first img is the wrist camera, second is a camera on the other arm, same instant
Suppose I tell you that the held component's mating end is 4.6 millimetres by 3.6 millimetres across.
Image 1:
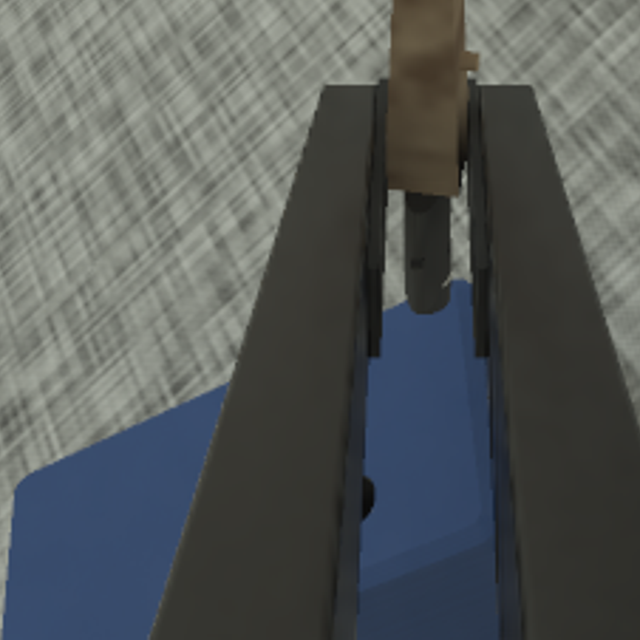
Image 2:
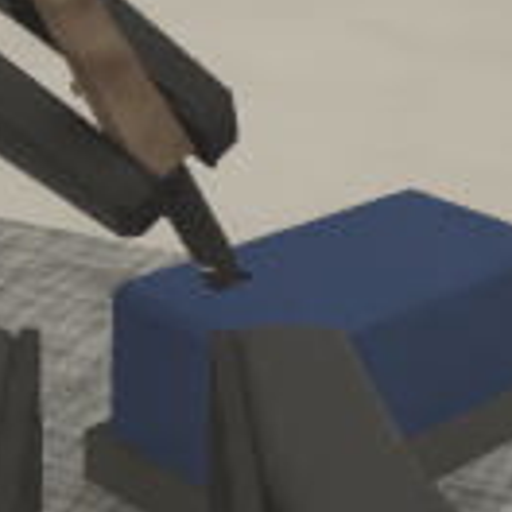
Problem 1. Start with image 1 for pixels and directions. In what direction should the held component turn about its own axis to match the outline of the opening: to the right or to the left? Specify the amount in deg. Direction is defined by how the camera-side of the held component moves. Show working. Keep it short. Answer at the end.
Across its leading end, its midline runs from [409, 293] to [445, 297]
Matched to the opening, that would run from [409, 296] to [445, 294]
So it's rolled about 14° to the left
So: 14° right
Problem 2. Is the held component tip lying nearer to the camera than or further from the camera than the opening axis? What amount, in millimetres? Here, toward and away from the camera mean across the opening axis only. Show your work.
Image 1: leading end at [427, 295], opening at [353, 501]
Image 2: leading end at [224, 277], opening at [234, 273]
Let g be the gap along the axis, d the offset away from image 1's camera, and s the offset downward in image 1
s ≈ -20.6 mm
In image 1 it looks 3.9 mm out along the axis: 0.68 g + 0.73 d + 0.06 s = 3.9
In image 2 it looks -0.5 mm out along the axis: 0.92 g - 0.01 d + 0.38 s = -0.5
Solving: g = 8.0 mm, d = -0.4 mm
So: 0.4 mm nearer
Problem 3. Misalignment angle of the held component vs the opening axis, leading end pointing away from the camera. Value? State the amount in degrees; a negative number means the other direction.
24
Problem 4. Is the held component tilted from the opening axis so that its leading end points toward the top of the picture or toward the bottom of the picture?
Down
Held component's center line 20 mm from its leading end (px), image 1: [427, 172]
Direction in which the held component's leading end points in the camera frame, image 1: [0.00, 0.70, 0.71]
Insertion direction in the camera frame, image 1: [0.55, 0.56, 0.62]
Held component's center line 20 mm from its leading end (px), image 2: [161, 166]
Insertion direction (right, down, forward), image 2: [-0.02, 0.92, 0.39]
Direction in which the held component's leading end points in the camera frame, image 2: [0.41, 0.64, 0.66]
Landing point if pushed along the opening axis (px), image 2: [221, 336]
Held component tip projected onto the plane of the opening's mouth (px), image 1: [470, 329]
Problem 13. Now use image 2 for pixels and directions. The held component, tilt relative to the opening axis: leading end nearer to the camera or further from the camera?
Further
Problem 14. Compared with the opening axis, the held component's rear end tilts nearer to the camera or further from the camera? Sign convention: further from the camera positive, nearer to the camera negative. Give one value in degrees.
-25
